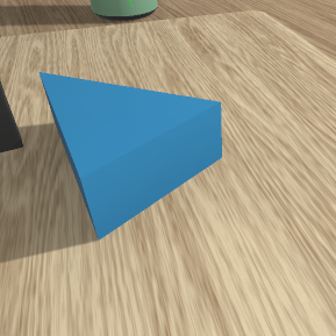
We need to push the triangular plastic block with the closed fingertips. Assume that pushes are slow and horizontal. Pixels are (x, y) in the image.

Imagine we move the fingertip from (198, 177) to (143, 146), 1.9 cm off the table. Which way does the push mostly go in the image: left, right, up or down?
left

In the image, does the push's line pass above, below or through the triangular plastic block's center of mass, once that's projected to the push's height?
Through it

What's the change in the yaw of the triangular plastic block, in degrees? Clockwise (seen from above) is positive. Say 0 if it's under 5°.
0
